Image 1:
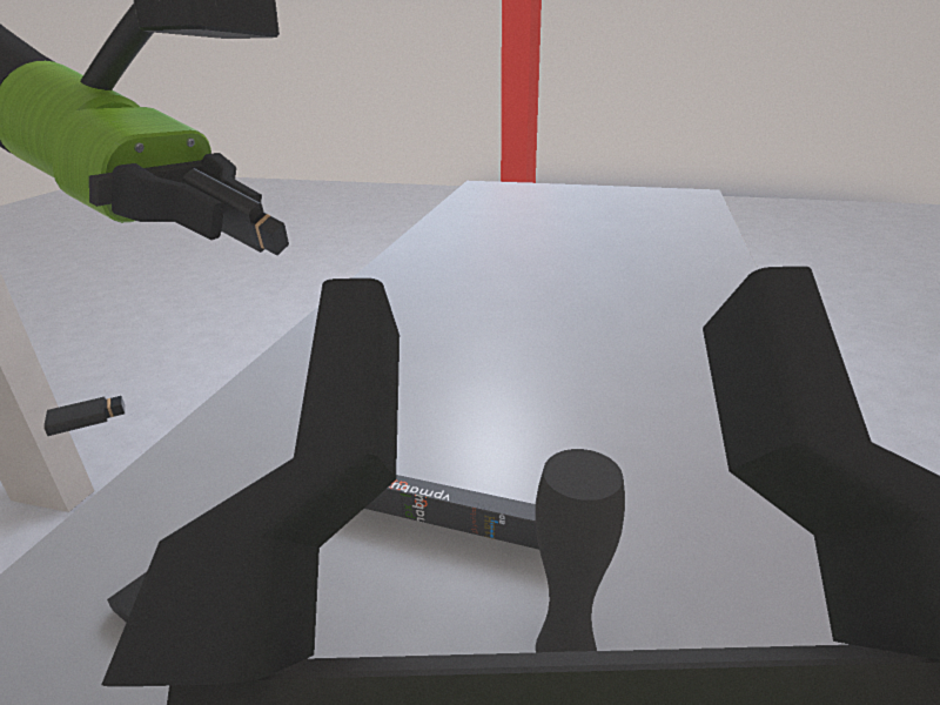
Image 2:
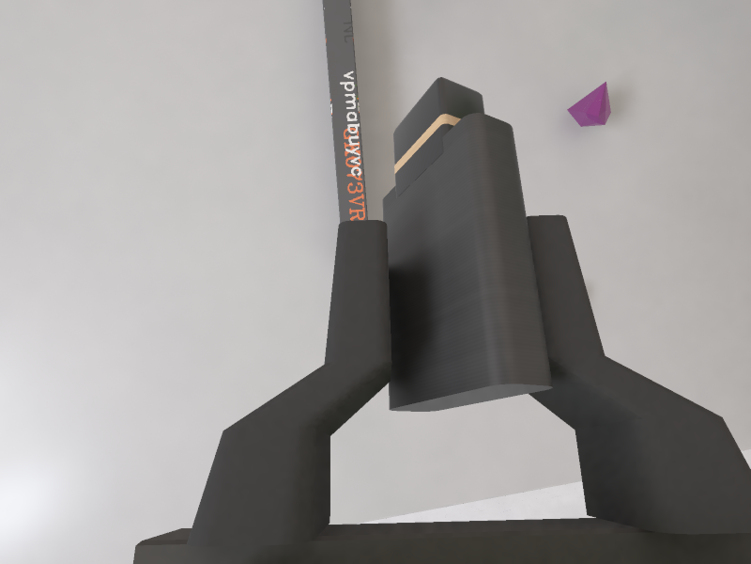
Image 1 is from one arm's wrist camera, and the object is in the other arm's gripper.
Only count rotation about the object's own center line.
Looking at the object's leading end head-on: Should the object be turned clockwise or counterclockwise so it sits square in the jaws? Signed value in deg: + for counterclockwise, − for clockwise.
-28
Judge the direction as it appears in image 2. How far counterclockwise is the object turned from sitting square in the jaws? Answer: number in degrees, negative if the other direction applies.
-28
